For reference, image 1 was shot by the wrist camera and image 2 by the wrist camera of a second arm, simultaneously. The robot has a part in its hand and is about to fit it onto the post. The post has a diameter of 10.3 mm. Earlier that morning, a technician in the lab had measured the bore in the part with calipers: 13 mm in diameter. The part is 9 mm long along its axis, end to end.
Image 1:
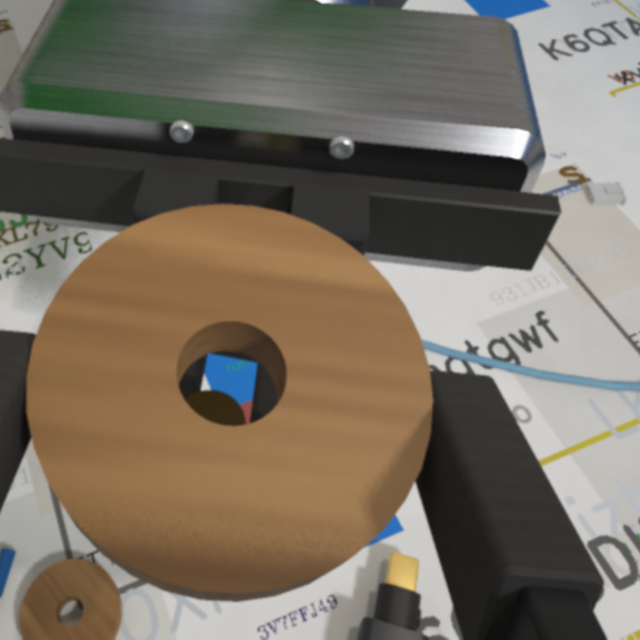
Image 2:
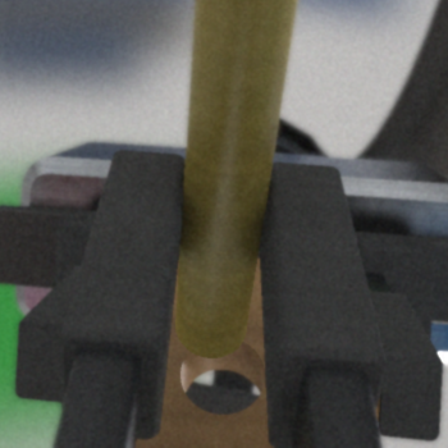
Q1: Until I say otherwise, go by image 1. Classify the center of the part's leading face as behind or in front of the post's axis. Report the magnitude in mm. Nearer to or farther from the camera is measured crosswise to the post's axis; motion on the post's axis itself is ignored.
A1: 0 mm

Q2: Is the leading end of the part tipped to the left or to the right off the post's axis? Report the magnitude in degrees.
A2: left, 4 degrees
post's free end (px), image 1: x=209, y=424
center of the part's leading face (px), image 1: x=227, y=398
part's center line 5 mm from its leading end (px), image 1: x=229, y=384
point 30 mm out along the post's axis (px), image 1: x=200, y=338
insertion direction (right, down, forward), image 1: [0.02, 0.51, 0.86]
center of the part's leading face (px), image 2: x=222, y=373
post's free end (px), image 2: x=210, y=325
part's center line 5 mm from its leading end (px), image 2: x=222, y=391
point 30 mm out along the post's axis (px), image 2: x=199, y=432
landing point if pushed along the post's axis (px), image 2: x=228, y=328
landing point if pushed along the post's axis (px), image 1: x=228, y=425

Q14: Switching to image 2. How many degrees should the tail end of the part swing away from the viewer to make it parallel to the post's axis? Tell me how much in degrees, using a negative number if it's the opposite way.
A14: 0

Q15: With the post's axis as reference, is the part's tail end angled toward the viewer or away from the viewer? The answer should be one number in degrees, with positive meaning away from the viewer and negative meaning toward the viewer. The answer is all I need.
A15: 0
